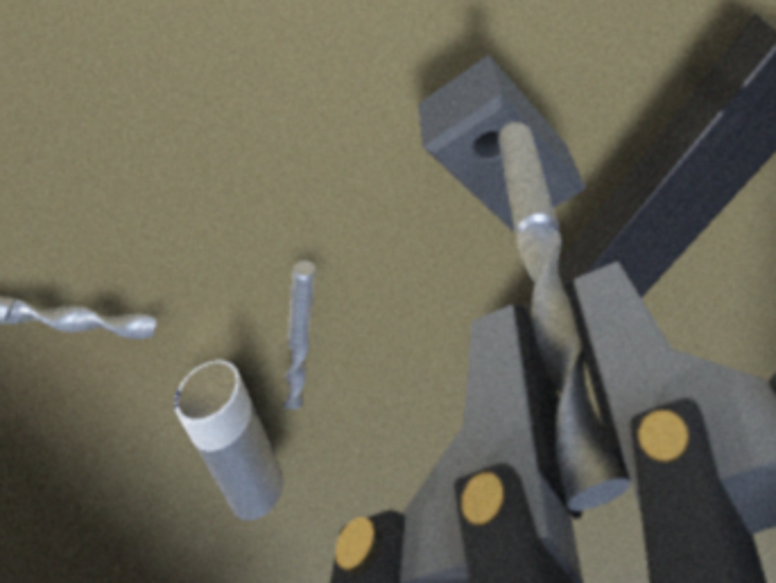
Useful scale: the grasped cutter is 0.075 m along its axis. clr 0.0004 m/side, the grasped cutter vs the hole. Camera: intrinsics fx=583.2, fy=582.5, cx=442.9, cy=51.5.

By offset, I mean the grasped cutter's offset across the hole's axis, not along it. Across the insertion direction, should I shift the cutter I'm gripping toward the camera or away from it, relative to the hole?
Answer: I should shift it away from the camera.
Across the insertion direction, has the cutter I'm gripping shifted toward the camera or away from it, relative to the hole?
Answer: It has shifted toward the camera.
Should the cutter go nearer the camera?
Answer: No
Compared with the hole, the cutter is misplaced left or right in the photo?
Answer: Right
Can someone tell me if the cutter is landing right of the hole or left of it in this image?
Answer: It's landing right of it.
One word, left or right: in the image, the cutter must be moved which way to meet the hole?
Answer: left
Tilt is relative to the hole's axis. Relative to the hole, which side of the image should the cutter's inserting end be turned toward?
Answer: Left
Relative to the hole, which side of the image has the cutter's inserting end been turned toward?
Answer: Right
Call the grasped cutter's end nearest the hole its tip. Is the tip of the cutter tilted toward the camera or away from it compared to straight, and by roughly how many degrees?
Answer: Away from the camera, 9°
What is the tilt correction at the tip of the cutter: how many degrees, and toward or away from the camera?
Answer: 9° toward the camera
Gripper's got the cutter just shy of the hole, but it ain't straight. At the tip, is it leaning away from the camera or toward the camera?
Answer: Away
